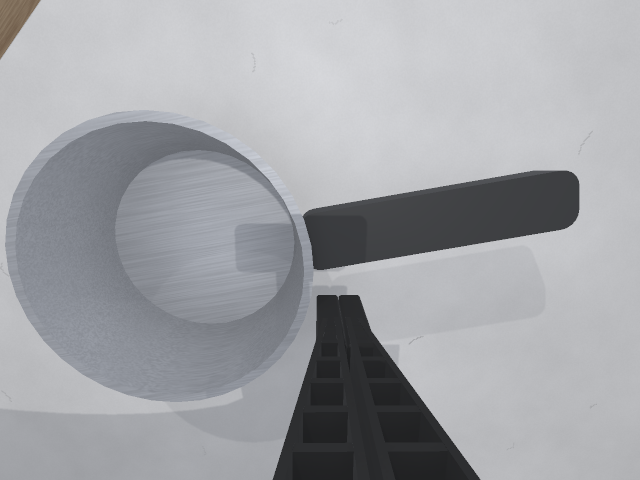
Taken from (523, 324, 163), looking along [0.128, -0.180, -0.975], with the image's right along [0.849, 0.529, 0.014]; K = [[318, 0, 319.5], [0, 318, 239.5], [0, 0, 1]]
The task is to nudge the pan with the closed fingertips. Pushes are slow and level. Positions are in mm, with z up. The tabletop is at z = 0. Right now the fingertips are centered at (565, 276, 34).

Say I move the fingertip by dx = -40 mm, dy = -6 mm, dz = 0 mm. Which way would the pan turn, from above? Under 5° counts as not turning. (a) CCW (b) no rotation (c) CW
b
